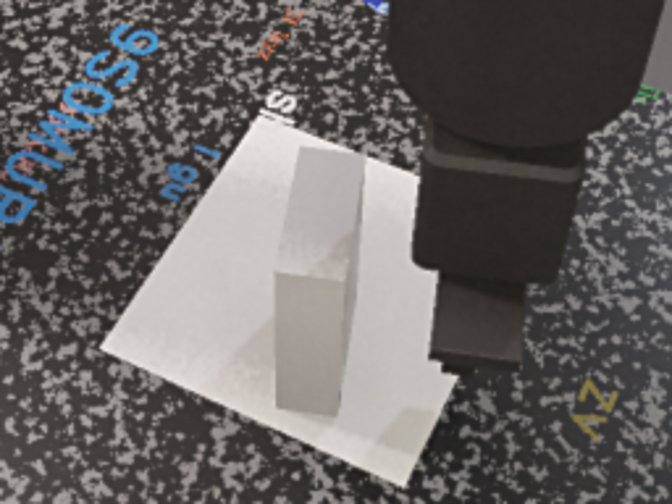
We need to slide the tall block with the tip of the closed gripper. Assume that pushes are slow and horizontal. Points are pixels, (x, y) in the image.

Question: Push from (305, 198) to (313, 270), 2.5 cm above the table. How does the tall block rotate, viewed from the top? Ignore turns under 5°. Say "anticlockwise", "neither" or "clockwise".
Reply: neither
